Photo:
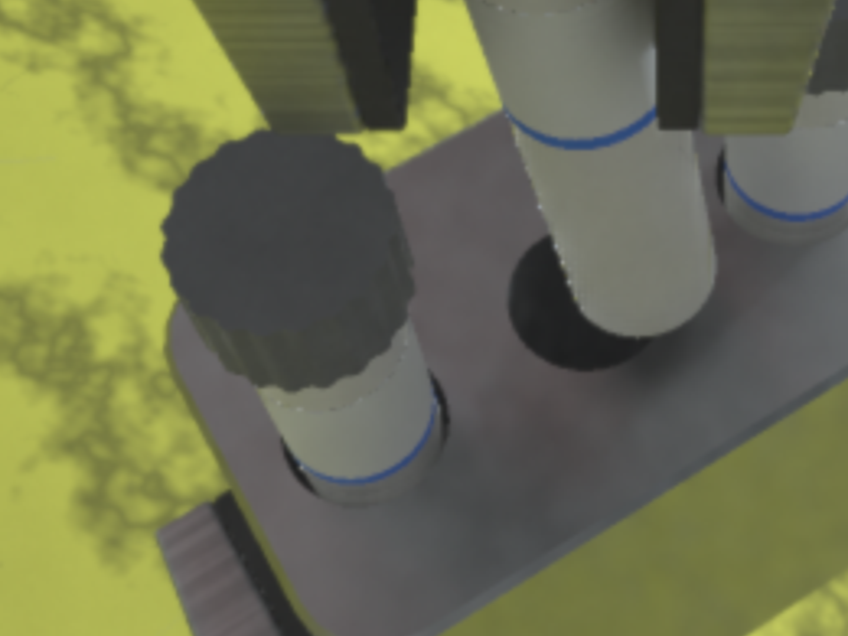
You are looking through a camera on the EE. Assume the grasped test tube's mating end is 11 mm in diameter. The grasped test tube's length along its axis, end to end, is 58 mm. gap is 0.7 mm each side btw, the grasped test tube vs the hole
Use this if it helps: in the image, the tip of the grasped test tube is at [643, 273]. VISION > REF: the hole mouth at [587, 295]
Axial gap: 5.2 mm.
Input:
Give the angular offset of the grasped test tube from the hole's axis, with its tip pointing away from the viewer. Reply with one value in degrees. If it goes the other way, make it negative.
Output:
-1
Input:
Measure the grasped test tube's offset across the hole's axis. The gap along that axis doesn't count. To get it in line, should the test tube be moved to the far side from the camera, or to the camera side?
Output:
To the far side from the camera, 1.0 mm.
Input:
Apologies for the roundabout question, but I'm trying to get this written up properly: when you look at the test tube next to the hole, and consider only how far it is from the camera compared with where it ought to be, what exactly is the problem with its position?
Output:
It's too close to the camera
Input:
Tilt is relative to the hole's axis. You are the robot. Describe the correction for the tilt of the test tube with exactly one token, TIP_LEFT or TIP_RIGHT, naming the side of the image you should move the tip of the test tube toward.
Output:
TIP_LEFT
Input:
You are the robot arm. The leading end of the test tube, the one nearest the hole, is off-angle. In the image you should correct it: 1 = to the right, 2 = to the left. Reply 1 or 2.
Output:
2
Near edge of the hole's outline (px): [592, 371]
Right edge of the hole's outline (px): [667, 289]
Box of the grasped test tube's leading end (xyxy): [578, 214, 709, 335]
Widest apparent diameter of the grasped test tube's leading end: 132 px
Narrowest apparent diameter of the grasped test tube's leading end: 118 px
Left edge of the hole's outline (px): [507, 302]
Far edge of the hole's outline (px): [582, 224]
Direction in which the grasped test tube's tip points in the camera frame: [0.10, 0.52, 0.85]
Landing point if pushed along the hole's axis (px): [645, 302]
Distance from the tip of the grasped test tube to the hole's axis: 4.5 mm
